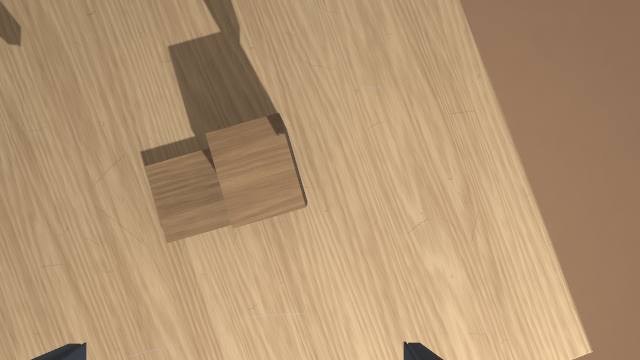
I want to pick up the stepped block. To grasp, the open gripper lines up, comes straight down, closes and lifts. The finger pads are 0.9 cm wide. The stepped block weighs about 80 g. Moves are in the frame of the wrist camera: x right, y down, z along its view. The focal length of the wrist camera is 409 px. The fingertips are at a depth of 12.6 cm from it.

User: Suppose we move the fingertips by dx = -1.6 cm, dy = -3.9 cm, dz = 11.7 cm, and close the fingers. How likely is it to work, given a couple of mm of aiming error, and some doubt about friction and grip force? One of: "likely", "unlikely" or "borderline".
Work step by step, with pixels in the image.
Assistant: Open fingertips: [173, 205] and [337, 205]
Their height above the table: 1.8 cm
Way in: clear.
The fingers overlap it by 4.0 cm from their tips.
Width at the pads: 3.8 cm
Once gripped, the pads press on it about 5° from head-on.
Weight: about 80 g
Center of mass: [249, 176], 2.3 cm horizontally from the middle of where it's gripped
The pads can hold that.
Answer: likely

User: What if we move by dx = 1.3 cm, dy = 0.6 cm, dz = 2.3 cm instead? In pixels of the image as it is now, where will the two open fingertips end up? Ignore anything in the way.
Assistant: [159, 346] and [426, 345]

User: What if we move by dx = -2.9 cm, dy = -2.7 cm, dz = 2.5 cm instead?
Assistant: [45, 253] and [310, 253]

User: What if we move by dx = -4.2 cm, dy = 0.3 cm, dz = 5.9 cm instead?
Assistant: [67, 308] and [284, 307]

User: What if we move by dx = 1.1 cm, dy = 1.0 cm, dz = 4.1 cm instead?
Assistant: [170, 337] and [409, 336]

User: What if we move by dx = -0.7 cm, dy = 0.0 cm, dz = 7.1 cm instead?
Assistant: [156, 293] and [358, 293]
